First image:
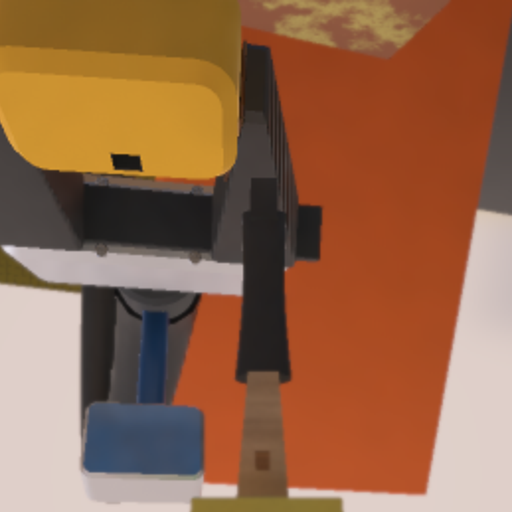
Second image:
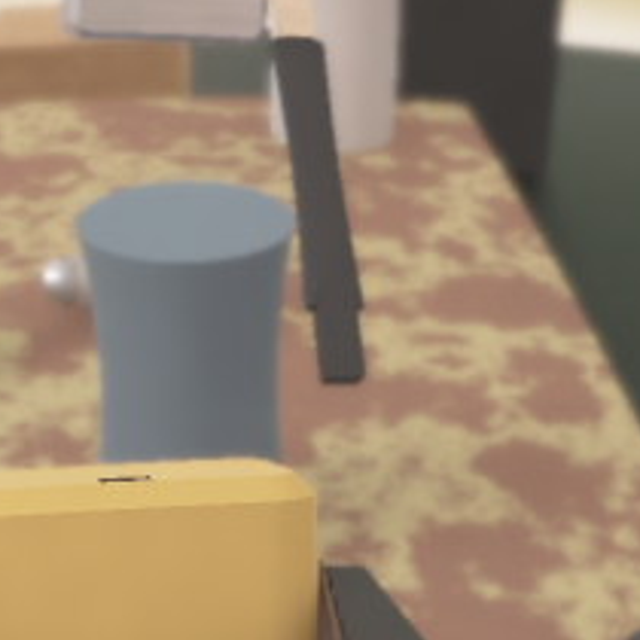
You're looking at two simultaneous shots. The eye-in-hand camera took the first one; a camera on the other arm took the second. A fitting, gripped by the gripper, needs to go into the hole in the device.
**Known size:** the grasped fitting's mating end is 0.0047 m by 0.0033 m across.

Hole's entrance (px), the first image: (126,162)
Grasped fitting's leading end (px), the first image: (264,186)
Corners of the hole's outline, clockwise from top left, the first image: (111,154), (139,155), (142,171), (114,169)
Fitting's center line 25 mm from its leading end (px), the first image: (263,274)
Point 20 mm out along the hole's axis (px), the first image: (117,253)
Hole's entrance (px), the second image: (125,479)
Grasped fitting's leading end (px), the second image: (343,380)
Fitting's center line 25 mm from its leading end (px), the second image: (318,189)
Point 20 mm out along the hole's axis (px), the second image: (117,290)
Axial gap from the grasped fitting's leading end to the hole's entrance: 9.6 mm
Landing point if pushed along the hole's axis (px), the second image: (345,463)
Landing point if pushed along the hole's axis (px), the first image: (265,142)
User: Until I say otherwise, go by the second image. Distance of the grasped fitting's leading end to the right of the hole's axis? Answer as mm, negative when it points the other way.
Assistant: +24.3
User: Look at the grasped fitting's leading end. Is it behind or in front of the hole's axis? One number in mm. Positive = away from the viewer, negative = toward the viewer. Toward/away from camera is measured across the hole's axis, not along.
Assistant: +12.4
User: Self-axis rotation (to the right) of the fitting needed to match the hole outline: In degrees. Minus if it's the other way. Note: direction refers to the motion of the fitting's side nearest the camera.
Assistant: -3.2
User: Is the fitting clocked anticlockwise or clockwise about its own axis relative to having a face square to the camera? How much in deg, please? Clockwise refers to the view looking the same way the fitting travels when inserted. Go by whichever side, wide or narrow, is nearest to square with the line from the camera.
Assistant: Can't tell exactly from this view: somewhere between 4.0° anticlockwise and 39.0° anticlockwise. I'd look again from closer, or from another side.
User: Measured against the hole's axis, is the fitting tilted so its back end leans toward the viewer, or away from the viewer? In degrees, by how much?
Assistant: 20.0° away
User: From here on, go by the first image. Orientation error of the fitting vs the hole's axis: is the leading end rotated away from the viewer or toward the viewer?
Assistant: Away
